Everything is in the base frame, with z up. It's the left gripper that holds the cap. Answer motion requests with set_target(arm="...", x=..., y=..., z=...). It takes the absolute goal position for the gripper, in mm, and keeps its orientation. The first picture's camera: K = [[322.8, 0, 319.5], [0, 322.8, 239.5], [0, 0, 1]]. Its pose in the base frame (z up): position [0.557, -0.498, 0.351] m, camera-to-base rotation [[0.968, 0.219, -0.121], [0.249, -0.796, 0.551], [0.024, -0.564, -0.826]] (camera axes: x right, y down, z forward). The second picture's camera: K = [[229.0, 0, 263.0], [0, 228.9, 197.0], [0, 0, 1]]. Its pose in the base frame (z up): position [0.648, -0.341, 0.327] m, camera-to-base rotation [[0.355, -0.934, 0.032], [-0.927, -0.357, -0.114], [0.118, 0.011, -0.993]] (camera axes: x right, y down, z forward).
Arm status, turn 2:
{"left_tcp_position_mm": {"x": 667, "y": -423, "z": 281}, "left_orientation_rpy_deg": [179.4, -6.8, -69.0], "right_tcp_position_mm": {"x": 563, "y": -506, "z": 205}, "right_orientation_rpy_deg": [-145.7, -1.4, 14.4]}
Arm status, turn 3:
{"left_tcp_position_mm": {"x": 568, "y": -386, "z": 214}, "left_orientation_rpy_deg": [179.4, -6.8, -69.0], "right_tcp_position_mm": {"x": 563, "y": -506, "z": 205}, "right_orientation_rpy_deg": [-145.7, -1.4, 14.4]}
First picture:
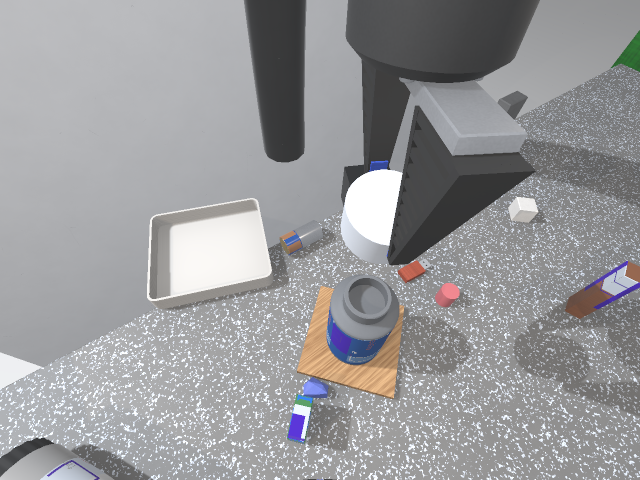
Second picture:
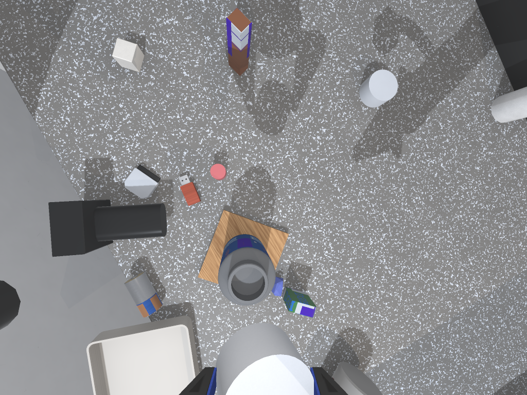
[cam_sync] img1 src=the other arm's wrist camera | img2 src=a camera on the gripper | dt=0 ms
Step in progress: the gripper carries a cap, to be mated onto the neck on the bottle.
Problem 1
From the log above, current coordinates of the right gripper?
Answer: {"x": 563, "y": -506, "z": 205}
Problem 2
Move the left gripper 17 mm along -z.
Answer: set_target(arm="left", x=568, y=-386, z=197)
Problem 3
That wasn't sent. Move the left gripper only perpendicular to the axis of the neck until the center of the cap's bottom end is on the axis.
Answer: set_target(arm="left", x=575, y=-384, z=214)
